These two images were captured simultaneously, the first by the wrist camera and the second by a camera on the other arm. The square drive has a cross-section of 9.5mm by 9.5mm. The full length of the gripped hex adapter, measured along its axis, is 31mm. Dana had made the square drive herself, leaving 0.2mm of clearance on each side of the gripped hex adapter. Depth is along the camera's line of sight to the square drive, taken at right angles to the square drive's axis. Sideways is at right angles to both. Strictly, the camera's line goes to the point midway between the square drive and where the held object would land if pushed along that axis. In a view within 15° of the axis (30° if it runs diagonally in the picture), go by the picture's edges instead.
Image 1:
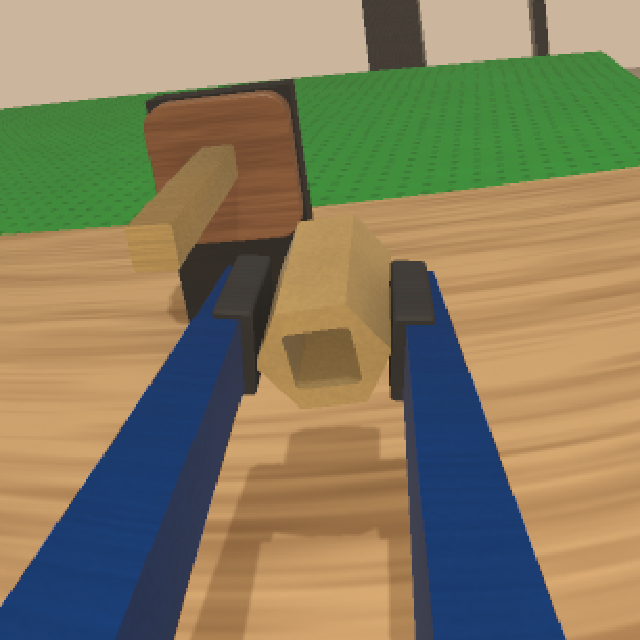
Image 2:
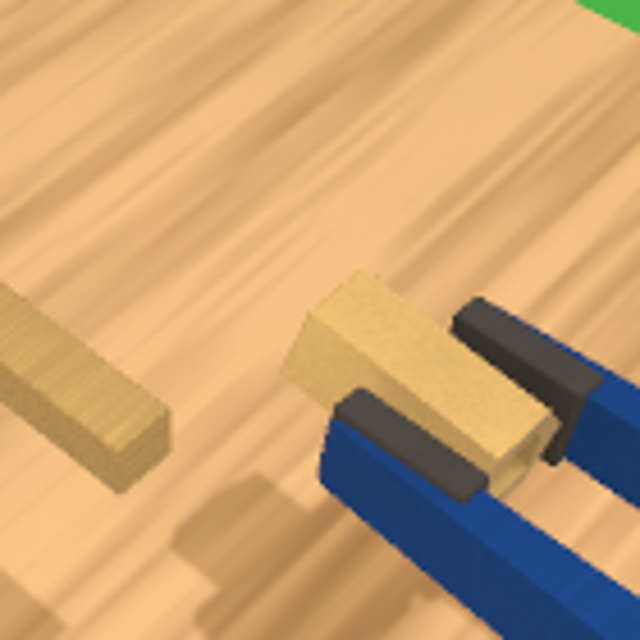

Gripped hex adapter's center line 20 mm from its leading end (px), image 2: [444, 417]
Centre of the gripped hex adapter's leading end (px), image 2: [329, 327]
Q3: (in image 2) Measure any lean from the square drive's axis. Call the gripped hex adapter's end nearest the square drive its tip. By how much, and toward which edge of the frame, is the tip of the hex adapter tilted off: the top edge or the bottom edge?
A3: 3° toward the top edge
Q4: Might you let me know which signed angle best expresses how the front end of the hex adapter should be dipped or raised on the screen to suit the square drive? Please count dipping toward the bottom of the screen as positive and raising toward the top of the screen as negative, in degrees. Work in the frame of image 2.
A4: +3°
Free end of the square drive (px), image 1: [151, 248]
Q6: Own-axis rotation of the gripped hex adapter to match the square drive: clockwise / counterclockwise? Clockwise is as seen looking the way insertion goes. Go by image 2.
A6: Clockwise
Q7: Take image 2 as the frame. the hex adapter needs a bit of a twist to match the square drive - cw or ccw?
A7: cw
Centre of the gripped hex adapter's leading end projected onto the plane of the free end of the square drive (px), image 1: [336, 258]
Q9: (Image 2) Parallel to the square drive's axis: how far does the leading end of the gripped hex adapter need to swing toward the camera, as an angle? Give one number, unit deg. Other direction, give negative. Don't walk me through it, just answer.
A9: -3
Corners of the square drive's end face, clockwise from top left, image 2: [116, 452], [171, 406], [171, 453], [118, 498]
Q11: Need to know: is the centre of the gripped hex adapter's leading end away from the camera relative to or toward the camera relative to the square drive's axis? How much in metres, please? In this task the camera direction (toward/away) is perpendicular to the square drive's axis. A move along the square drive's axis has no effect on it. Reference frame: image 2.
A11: 0.0221 m away
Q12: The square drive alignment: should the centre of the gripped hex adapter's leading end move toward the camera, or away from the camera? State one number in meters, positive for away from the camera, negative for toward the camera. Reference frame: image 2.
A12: -0.0221
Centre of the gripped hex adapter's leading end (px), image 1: [335, 259]
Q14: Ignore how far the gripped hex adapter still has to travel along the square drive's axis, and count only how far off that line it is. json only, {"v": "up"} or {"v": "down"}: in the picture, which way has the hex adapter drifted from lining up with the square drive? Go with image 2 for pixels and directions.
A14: {"v": "up"}
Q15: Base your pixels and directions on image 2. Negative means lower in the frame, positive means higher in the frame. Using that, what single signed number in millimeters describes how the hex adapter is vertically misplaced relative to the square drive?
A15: +26.8 mm
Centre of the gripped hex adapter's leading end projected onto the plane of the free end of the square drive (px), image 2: [324, 323]
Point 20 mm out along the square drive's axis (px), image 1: [117, 293]
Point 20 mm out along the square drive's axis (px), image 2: [266, 547]
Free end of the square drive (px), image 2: [144, 452]
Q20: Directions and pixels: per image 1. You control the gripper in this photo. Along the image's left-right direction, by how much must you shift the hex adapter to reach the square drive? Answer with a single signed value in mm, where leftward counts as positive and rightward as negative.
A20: +31.8 mm
